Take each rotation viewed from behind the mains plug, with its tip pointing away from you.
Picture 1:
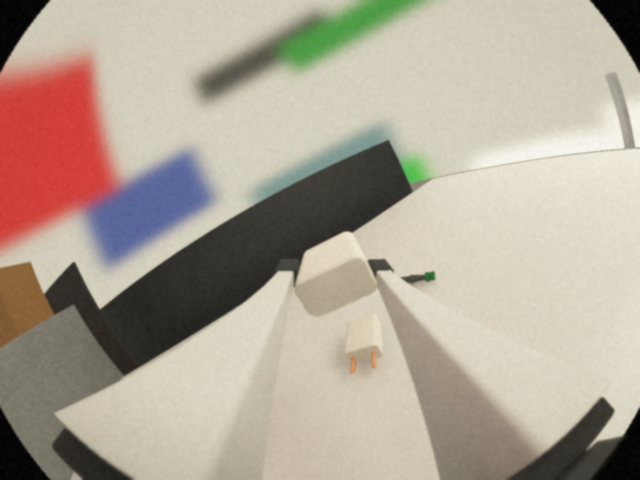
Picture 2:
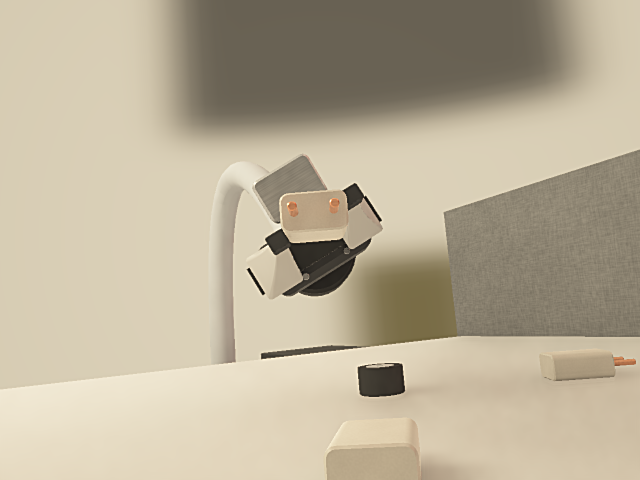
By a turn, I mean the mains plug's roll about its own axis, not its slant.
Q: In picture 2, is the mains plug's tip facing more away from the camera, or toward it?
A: Toward
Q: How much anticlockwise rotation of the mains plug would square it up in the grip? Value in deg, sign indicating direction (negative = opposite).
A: -28
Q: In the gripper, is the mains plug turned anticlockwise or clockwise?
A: Anticlockwise
